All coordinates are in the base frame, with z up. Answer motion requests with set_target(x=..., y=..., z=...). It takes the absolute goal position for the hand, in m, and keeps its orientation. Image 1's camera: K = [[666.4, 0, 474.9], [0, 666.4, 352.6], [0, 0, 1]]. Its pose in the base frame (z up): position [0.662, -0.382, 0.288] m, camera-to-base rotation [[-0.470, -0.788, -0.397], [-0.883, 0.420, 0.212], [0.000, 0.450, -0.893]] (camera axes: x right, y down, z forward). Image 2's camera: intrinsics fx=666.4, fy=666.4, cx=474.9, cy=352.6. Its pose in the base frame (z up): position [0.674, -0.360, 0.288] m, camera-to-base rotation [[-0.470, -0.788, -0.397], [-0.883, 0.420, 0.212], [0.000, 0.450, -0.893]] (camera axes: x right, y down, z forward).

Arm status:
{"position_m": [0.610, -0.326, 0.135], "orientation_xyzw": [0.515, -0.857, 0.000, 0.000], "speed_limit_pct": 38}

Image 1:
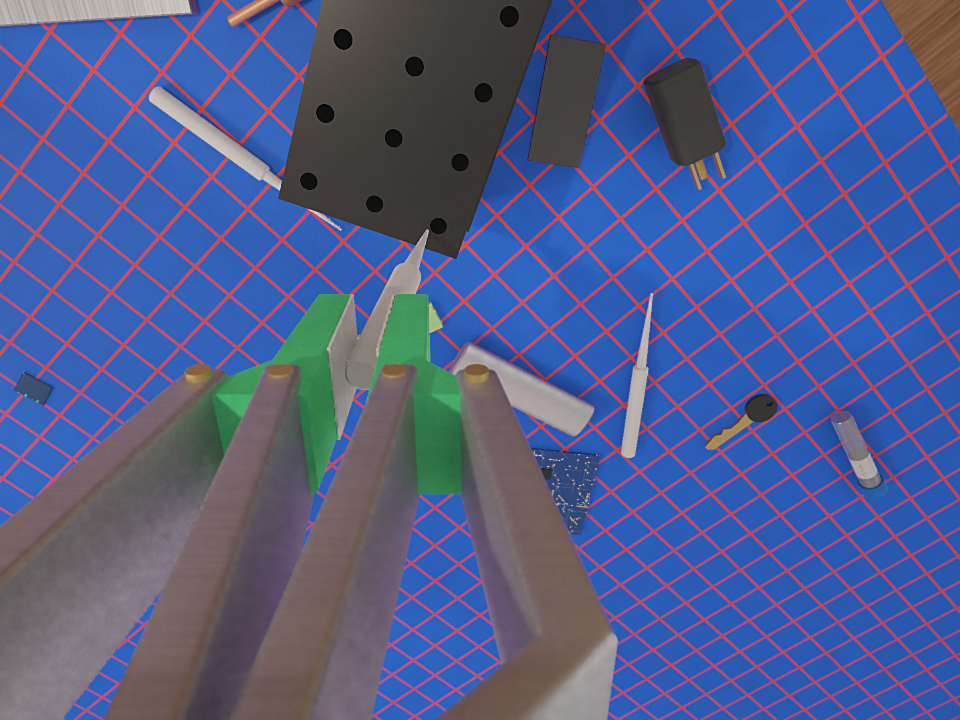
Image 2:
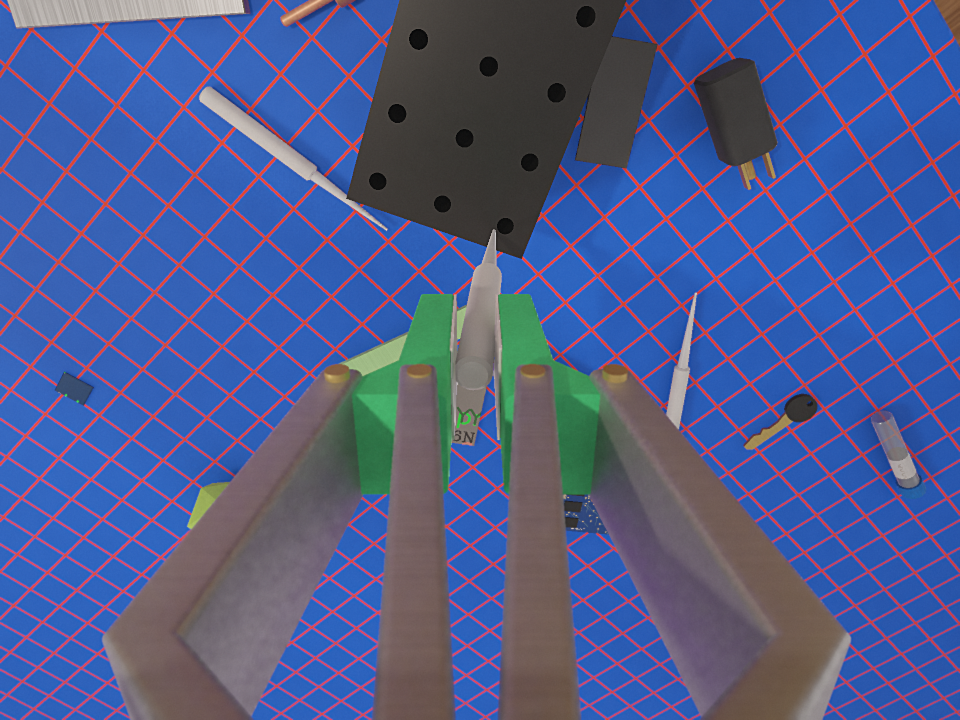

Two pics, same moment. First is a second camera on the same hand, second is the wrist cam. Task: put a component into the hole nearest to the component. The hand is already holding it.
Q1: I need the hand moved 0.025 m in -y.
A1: set_target(x=0.610, y=-0.351, z=0.135)

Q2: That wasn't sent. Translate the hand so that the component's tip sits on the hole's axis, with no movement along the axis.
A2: set_target(x=0.610, y=-0.331, z=0.135)
